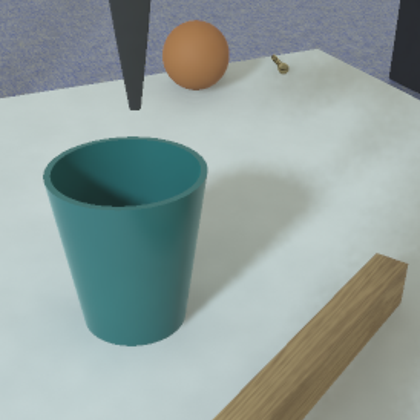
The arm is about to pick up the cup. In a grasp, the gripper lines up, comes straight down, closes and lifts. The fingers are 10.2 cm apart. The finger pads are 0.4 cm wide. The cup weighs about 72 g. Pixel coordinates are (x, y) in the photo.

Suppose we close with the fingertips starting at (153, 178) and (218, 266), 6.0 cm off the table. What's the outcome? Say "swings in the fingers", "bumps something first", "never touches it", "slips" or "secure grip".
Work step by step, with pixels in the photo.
Way in: clear.
The fingers overlap it by 3.2 cm from their tips.
They meet a corner or a slope.
That's too steep for friction to hold.
Answer: slips
